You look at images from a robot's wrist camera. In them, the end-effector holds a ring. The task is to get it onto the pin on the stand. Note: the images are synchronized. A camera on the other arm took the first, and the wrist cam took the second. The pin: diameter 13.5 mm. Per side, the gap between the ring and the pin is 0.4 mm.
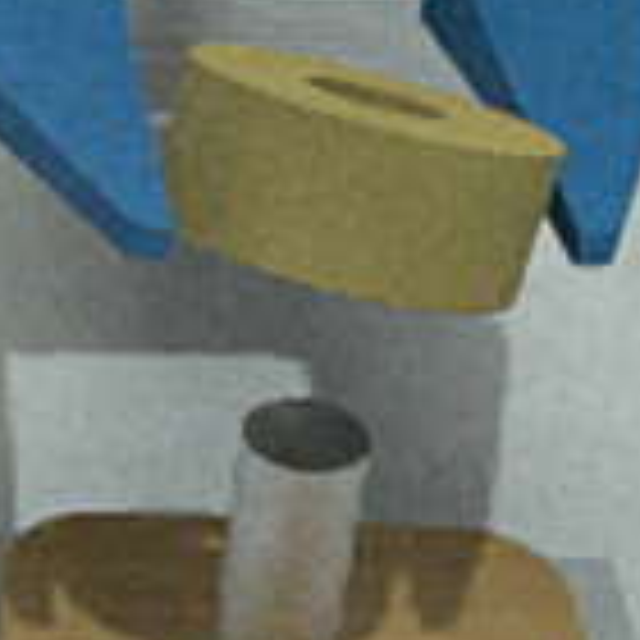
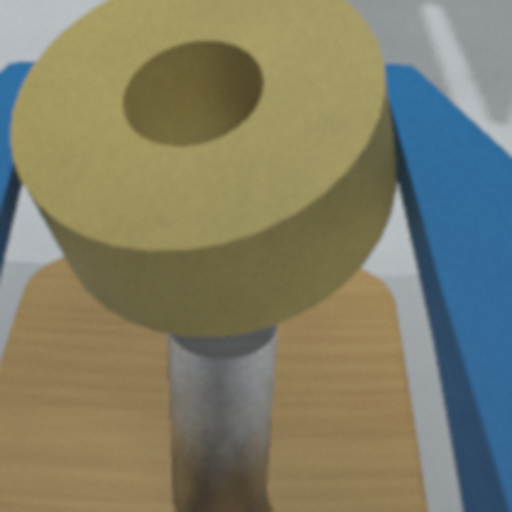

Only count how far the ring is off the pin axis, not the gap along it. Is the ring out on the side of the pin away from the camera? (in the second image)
No
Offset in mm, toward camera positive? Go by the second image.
2 mm
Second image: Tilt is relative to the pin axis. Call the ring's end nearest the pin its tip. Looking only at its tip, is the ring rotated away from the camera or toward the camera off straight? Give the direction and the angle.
Away from the camera, 18°
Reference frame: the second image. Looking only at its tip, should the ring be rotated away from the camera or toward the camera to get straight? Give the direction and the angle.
Toward the camera, 18°
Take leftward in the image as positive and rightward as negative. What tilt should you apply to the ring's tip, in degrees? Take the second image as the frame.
12°
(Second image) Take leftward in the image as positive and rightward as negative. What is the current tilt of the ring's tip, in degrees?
-12°
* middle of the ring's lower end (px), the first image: (329, 252)
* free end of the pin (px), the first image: (305, 434)
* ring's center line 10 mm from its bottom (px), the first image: (358, 156)
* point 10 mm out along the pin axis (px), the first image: (318, 355)
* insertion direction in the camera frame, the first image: [-0.02, 0.79, 0.61]
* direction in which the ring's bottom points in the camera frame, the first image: [-0.23, 0.92, 0.32]
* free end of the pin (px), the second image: (222, 321)
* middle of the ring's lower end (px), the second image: (224, 188)
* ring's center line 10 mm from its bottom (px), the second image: (205, 129)
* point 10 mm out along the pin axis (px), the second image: (223, 258)
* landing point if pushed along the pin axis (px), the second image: (222, 331)
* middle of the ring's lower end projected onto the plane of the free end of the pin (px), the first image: (303, 425)
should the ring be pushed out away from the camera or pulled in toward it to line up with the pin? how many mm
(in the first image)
pulled in toward the camera, 2 mm
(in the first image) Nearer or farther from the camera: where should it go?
nearer
